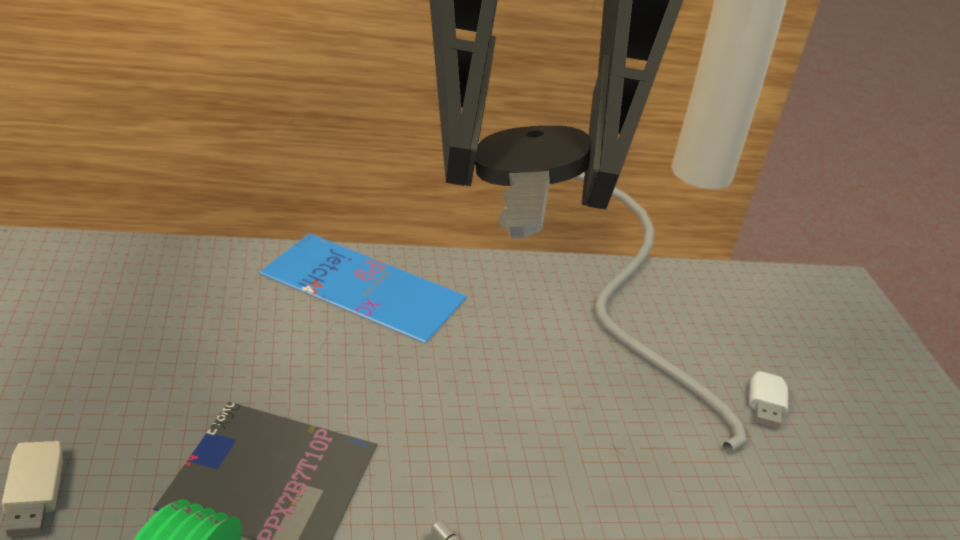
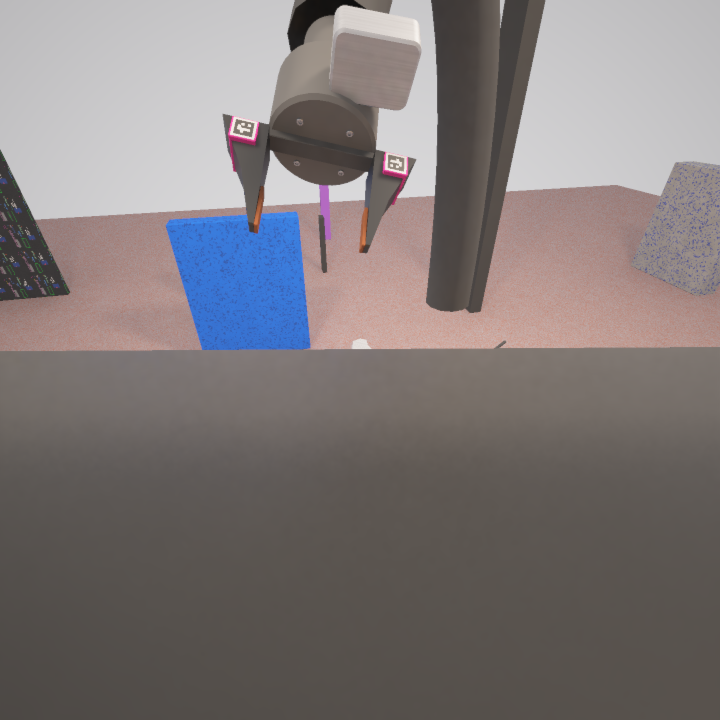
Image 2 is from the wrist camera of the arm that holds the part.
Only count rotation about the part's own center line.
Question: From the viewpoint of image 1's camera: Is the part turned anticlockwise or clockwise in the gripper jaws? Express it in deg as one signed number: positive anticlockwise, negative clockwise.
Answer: 14.9

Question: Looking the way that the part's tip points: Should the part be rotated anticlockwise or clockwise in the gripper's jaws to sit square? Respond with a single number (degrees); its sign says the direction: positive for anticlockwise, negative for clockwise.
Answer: 14.9

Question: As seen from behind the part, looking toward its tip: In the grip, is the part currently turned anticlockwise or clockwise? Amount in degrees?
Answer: 14.9° clockwise

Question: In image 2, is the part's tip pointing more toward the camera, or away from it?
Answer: Away
